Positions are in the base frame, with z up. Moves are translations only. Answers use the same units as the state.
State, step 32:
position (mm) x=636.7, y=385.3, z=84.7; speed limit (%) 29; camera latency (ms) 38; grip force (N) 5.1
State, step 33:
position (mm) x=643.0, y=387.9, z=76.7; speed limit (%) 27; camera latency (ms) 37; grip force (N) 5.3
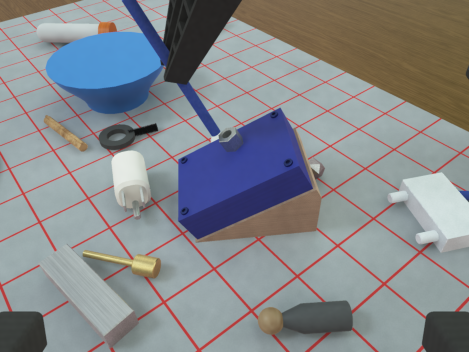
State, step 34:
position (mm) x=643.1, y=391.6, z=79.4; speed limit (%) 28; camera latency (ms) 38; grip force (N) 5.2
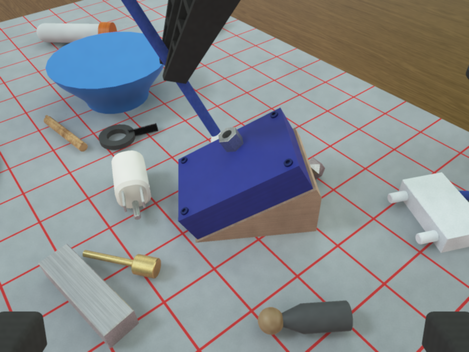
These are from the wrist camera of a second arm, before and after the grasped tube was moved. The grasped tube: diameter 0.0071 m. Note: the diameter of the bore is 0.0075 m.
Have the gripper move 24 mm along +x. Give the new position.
x=667.1, y=391.6, z=79.4
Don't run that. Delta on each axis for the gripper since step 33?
x=0.1, y=3.7, z=2.7
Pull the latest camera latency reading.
38 ms
